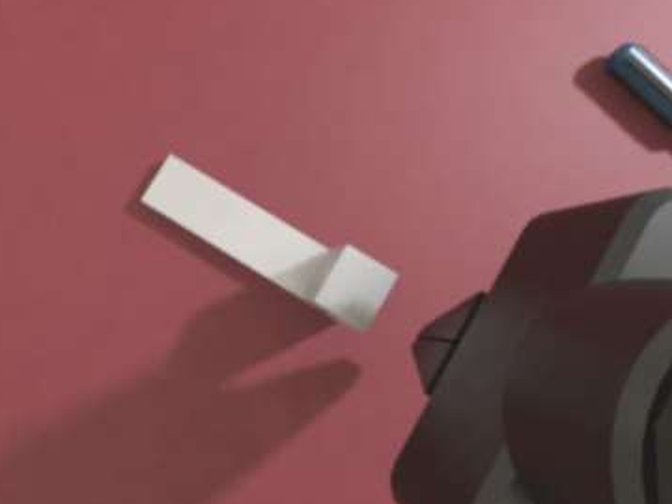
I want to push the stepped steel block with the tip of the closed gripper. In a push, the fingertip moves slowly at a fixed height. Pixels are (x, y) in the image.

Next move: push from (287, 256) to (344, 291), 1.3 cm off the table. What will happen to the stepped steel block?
It slides along with almost no turn.
